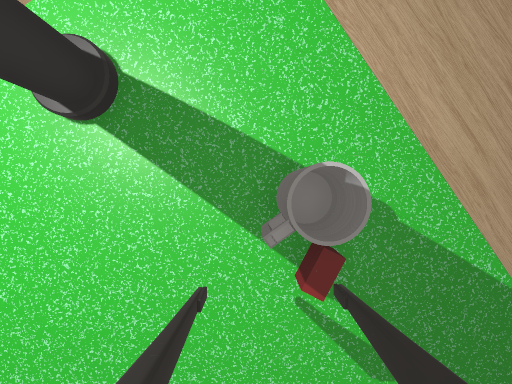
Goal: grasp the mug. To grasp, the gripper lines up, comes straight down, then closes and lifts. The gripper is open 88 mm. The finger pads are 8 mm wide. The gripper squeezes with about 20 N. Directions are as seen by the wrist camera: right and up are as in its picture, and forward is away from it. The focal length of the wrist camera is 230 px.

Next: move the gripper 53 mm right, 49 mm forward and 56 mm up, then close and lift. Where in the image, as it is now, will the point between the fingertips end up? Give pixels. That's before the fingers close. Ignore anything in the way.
(325, 205)

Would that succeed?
Yes.

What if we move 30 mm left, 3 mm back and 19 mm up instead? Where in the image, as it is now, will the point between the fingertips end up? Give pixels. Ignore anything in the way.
(226, 264)

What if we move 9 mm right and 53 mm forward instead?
(277, 266)

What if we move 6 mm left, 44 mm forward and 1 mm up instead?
(260, 268)

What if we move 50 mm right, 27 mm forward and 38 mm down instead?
(329, 322)
